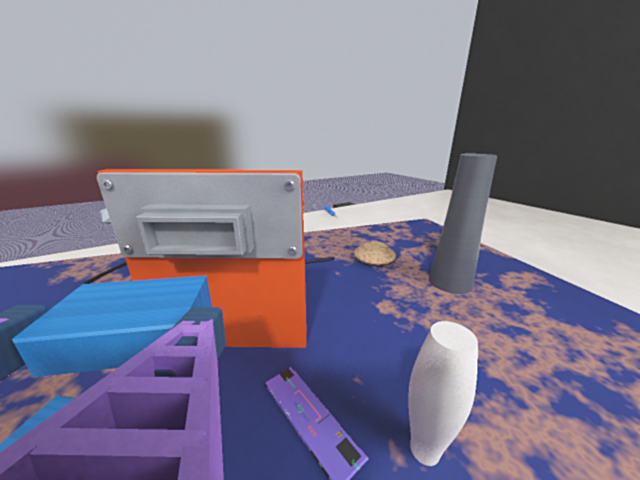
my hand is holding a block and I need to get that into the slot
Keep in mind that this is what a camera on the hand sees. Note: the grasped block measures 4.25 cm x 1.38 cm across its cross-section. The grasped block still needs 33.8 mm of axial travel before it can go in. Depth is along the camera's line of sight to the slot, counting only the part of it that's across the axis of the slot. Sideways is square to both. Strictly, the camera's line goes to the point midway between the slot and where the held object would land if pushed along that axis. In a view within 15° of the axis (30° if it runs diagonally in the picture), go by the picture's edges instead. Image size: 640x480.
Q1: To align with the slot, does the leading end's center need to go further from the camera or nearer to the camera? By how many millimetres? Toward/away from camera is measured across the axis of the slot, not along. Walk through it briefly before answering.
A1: Leading end at [151, 294], slot at [190, 236]
Gap along the axis ≈ 33.8 mm
Pushed straight in, it lands at [192, 255]
Its miss has a component of 12.5 px further from the camera
Scale that way ≈ 1.76 px/mm
Offset = 12.5 / 1.76 = 7.1 mm
Final answer: 7.1 mm nearer

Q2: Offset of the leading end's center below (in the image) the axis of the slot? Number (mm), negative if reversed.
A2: 7.4

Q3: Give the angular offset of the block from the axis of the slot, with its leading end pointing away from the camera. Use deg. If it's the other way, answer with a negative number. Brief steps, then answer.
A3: If it were straight, the block would be seen about 46° from end-on
It's seen about 39° from end-on
Its back end leans 46 - 39 = 7° nearer to the camera, so its leading end points further from the camera
Final answer: 7
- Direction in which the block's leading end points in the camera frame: [-0.15, -0.37, 0.92]
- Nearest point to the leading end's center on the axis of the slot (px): [147, 271]
